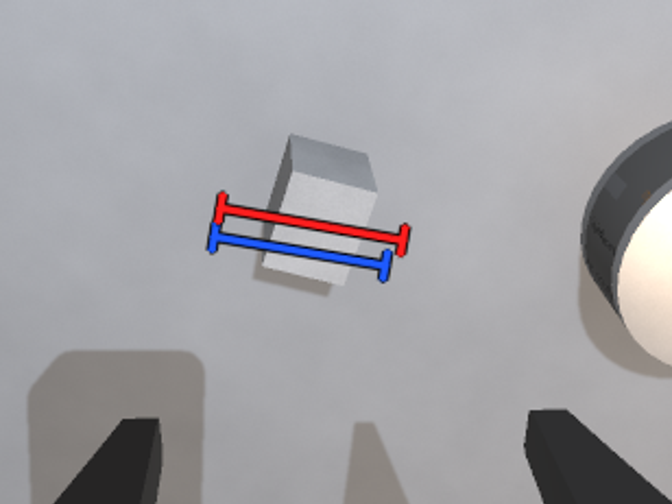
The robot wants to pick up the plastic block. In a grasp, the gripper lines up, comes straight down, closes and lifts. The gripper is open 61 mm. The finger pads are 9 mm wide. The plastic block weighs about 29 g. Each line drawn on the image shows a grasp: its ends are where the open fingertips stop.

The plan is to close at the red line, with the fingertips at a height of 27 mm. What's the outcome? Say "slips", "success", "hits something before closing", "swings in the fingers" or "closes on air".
success
